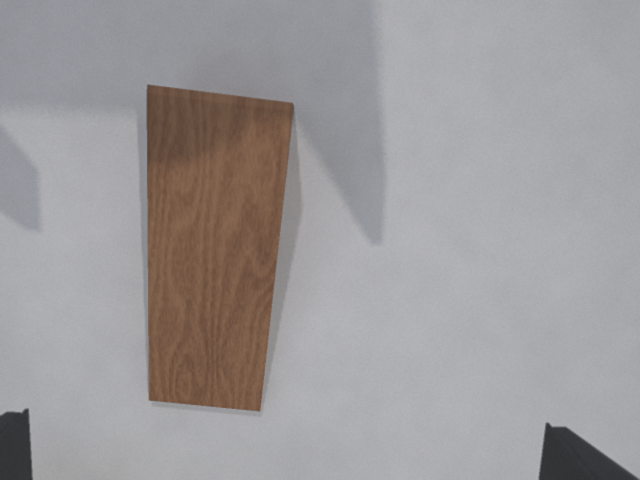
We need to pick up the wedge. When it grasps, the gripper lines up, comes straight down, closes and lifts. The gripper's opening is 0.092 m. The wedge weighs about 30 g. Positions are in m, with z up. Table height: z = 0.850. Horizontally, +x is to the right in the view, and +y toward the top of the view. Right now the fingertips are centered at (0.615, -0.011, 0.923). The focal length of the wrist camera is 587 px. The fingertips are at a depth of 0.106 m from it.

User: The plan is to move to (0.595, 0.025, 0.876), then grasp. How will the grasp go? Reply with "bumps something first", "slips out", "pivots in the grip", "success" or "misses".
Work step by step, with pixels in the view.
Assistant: Open fingertips: (22, 218) and (396, 232)
Their height above the table: 0.026 m
Way in: clear.
Between the pads: nothing. They close 0.004 m short of it.
Answer: misses
